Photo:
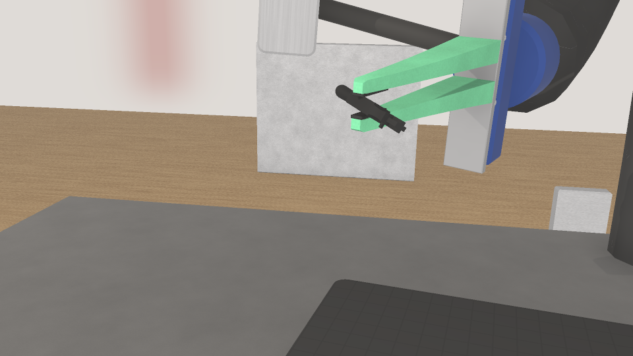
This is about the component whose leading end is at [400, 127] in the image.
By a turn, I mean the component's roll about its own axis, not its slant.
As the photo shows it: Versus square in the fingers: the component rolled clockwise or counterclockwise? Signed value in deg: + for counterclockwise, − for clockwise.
-30.0
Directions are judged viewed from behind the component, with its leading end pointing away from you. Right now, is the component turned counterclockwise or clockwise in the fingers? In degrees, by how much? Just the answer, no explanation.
30.0° counterclockwise
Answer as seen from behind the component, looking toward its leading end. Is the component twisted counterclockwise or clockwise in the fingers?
Counterclockwise
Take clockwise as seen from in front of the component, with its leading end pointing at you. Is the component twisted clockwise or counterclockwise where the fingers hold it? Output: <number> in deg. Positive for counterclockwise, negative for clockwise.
-30.0
